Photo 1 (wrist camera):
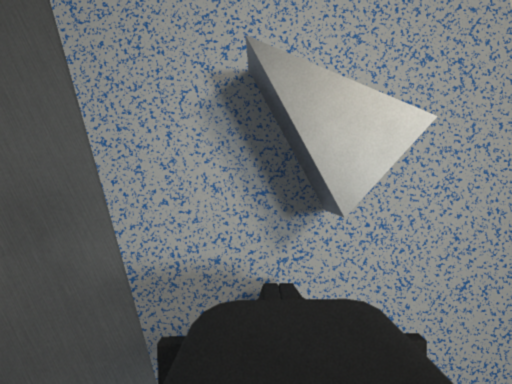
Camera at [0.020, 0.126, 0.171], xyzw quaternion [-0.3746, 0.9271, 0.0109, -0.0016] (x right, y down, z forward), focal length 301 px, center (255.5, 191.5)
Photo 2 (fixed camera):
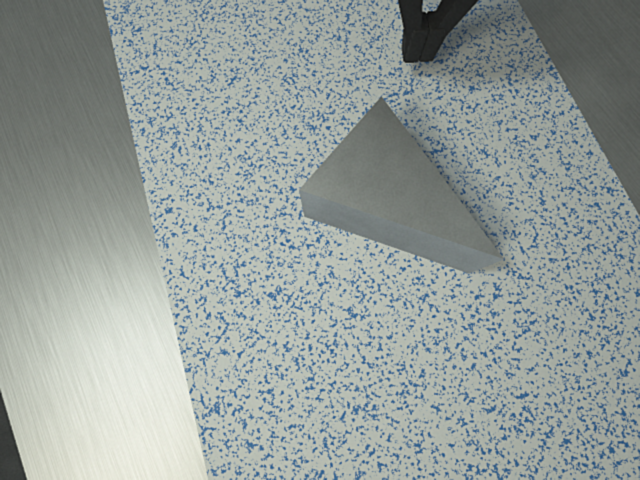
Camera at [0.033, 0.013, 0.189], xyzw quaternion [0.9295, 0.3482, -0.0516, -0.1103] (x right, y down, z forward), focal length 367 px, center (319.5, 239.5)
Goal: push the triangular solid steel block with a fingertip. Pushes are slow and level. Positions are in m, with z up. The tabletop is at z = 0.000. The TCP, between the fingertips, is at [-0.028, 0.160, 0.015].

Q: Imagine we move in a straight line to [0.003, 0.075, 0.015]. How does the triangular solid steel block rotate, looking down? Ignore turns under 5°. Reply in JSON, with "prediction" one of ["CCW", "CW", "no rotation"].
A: {"prediction": "CCW"}

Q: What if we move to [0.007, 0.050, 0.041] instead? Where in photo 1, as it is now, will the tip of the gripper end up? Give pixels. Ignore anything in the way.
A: [402, 77]

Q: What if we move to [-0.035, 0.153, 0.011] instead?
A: [296, 292]

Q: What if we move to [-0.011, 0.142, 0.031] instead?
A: [281, 255]

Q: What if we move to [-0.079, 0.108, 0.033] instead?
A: [440, 305]
